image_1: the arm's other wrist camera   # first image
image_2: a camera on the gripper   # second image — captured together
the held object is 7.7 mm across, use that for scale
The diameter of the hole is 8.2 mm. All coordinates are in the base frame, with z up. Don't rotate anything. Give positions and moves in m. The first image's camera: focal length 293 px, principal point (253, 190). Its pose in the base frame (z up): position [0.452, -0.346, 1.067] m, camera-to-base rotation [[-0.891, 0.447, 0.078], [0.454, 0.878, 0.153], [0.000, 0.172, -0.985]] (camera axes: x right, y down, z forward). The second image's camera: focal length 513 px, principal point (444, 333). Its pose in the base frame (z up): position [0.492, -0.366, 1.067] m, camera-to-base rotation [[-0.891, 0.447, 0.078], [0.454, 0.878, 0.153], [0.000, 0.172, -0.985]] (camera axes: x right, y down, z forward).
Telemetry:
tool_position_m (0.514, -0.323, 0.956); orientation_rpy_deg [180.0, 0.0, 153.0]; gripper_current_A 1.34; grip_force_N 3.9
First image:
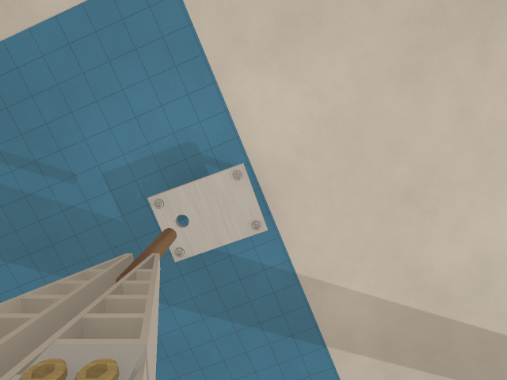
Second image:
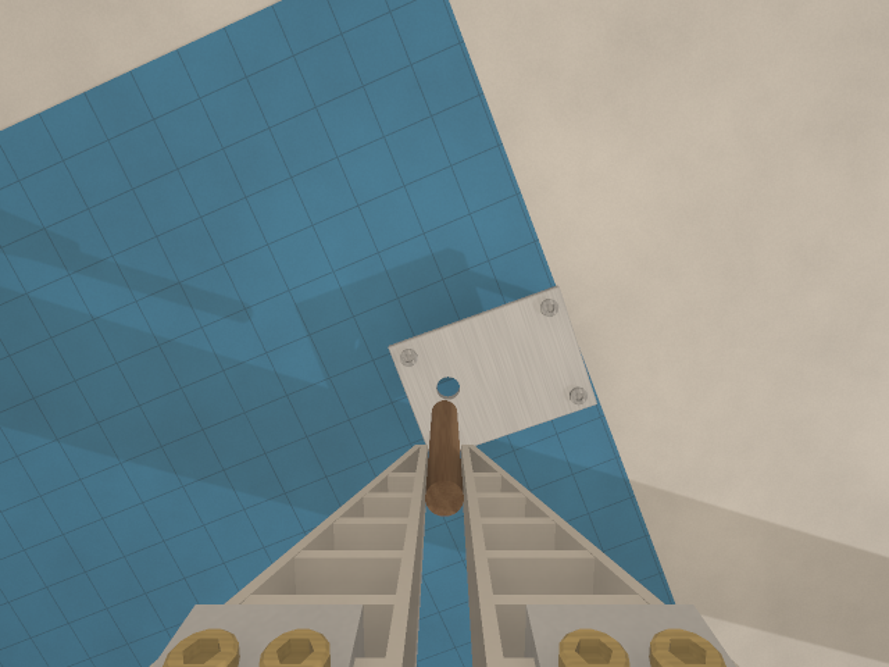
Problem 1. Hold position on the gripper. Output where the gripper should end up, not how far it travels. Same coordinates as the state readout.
(0.514, -0.323, 0.956)
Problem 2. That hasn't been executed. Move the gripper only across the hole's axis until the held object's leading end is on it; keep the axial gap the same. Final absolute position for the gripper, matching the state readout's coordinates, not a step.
(0.512, -0.323, 0.956)
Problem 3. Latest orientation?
[180.0, 0.0, 153.0]
